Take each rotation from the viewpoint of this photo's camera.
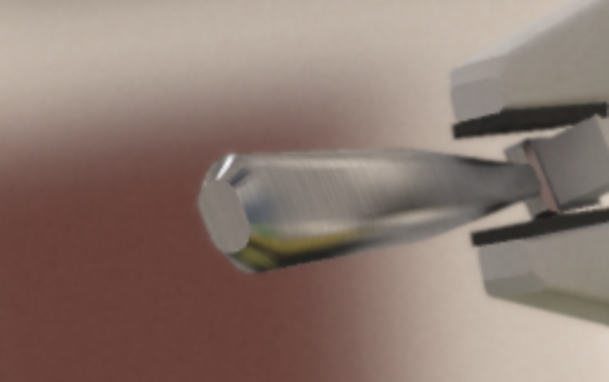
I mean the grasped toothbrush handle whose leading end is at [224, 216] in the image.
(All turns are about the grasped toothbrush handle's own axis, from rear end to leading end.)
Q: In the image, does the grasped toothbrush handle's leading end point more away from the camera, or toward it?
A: Toward
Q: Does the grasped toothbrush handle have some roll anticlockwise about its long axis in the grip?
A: Yes
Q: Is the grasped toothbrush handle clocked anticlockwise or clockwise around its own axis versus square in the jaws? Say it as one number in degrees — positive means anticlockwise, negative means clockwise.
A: 13
